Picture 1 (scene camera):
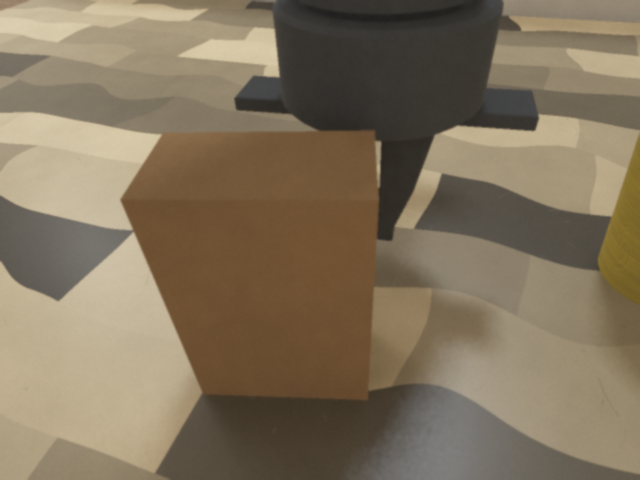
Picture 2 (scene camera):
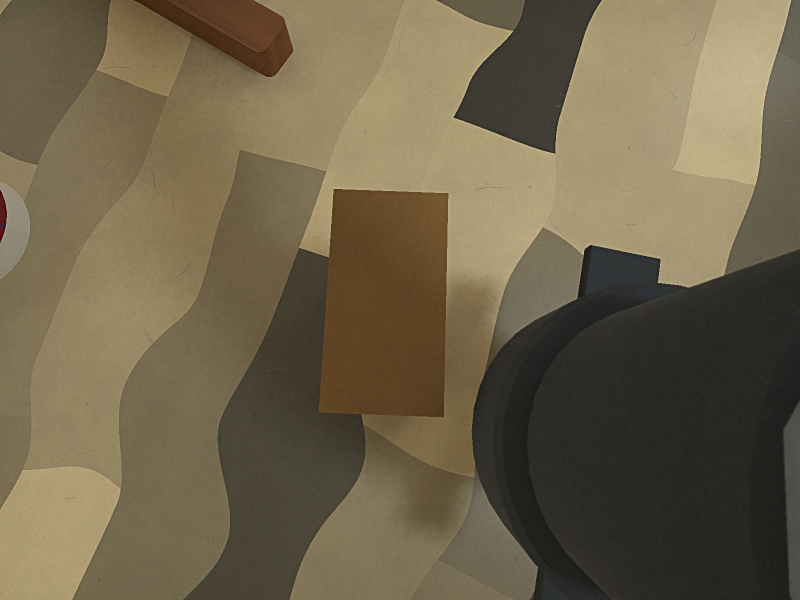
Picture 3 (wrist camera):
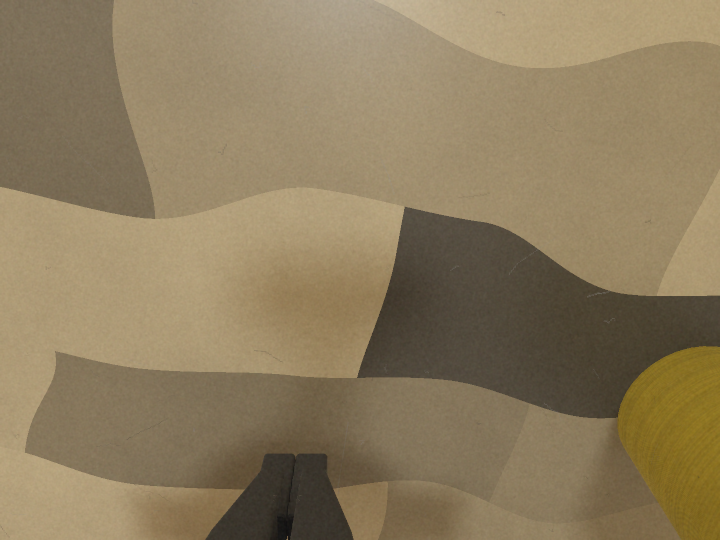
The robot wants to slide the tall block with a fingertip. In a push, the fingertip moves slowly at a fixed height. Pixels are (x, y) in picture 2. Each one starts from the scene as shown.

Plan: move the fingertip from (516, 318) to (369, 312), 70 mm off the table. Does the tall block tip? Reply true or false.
true

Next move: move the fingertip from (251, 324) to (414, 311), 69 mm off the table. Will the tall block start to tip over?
Yes
